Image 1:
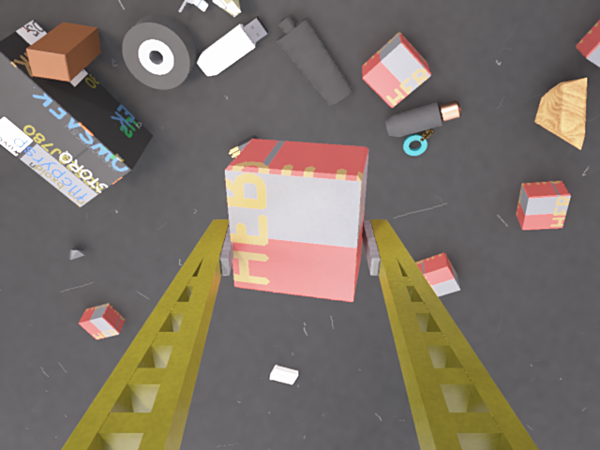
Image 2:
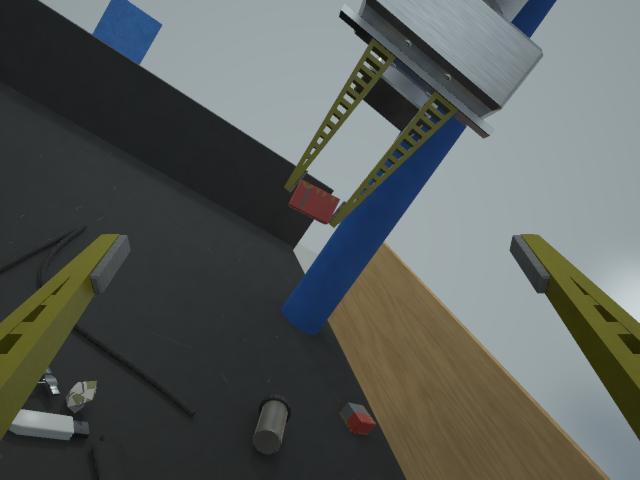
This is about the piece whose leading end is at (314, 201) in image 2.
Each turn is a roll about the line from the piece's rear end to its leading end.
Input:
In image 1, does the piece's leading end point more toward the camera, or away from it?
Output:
away
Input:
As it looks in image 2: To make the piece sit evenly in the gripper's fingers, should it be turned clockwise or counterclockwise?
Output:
clockwise
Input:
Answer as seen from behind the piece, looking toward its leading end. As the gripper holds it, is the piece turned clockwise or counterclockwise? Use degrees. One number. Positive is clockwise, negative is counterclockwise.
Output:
11.8
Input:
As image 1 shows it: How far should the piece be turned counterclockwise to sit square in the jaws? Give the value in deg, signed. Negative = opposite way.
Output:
11.8
